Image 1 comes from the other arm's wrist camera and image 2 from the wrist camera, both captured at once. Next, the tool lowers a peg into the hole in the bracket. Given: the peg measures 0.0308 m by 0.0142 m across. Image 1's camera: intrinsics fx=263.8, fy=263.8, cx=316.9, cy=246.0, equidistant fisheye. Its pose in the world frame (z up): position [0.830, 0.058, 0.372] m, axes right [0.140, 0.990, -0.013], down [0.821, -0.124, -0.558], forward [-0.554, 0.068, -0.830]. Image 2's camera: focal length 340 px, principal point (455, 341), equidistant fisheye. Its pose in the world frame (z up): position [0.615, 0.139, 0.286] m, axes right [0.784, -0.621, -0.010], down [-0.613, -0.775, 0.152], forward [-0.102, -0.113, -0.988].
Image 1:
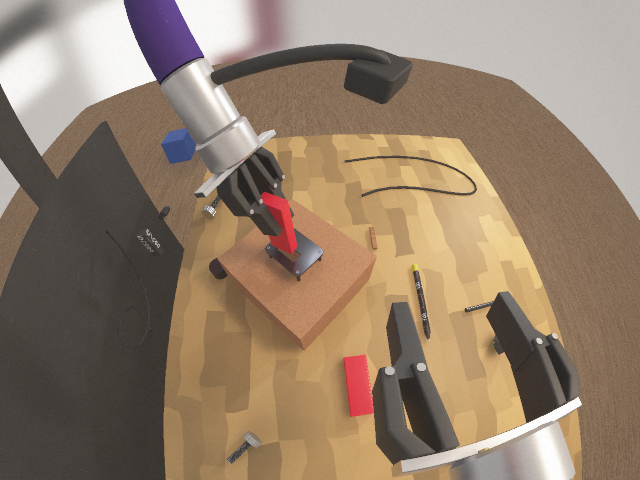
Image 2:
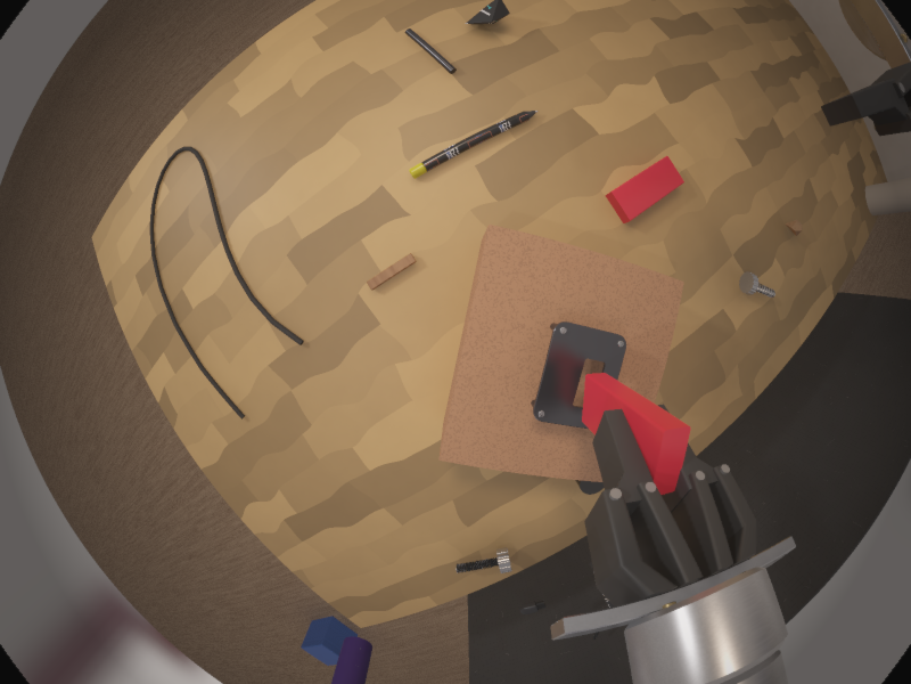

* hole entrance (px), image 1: (288, 251)
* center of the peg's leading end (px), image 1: (284, 245)
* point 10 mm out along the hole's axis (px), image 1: (288, 247)
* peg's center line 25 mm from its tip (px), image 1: (281, 233)
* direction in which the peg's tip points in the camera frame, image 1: [0.05, 0.54, 0.84]
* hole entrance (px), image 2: (589, 384)
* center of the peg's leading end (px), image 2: (594, 397)
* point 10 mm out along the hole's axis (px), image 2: (595, 389)
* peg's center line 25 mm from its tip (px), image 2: (612, 412)
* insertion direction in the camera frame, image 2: [0.01, -0.15, 0.99]
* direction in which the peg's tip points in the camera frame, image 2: [-0.02, -0.17, 0.98]
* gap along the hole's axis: 10.0 mm
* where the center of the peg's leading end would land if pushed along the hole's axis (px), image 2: (588, 393)
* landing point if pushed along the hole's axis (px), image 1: (285, 249)

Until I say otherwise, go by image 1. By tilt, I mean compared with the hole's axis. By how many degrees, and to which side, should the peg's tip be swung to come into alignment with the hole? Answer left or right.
2.1 degrees, left

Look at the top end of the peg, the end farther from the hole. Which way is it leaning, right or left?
Left

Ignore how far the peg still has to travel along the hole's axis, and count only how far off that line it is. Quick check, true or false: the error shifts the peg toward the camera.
False

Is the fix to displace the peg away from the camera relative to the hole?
No

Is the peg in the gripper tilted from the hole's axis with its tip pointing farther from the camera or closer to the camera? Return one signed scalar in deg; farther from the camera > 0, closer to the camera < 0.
0.5

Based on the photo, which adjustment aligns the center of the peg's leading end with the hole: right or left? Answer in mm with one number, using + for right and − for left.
4.0

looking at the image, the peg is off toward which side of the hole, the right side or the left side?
the left side

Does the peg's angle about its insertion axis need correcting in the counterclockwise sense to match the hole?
No.

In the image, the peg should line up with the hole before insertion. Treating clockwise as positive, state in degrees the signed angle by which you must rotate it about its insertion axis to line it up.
+13.3°

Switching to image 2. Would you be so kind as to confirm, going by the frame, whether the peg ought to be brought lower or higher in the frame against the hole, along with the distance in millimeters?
Higher, 5.7 mm
